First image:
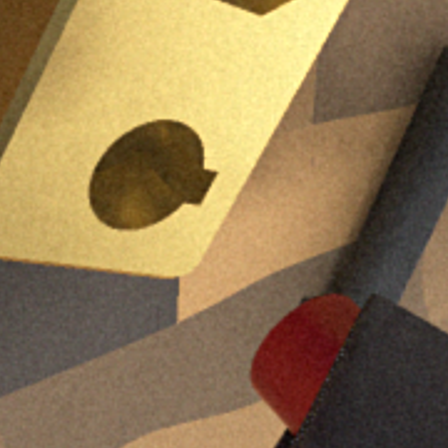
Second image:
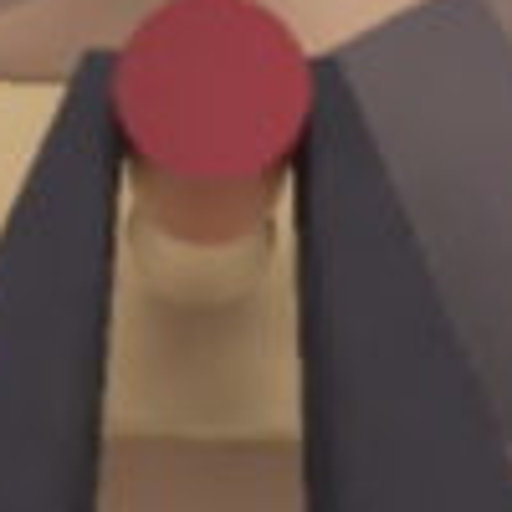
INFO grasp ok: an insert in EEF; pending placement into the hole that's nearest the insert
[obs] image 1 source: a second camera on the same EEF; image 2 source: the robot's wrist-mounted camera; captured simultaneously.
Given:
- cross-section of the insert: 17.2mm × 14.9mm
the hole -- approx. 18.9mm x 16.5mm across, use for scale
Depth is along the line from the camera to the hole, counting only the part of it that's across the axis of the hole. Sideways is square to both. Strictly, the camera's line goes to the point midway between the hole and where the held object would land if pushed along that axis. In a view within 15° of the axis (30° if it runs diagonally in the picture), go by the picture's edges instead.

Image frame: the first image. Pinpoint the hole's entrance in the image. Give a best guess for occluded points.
(148, 176)

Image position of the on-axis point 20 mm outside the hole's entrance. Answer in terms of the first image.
(235, 269)

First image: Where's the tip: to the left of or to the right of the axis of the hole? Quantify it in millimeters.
0 mm

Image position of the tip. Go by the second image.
(207, 166)

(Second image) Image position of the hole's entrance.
(201, 230)

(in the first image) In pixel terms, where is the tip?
(306, 347)

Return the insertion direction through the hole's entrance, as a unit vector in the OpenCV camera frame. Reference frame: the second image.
[-0.04, 0.32, 0.95]

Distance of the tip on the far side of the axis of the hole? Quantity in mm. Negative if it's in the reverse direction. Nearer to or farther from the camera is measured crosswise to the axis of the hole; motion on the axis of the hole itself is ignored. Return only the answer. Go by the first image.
0

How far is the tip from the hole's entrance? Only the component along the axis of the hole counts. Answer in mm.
35 mm

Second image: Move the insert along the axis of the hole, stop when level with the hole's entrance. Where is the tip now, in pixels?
(201, 234)

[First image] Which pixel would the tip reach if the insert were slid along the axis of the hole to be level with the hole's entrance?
(145, 176)

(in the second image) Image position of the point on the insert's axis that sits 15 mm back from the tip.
(209, 128)
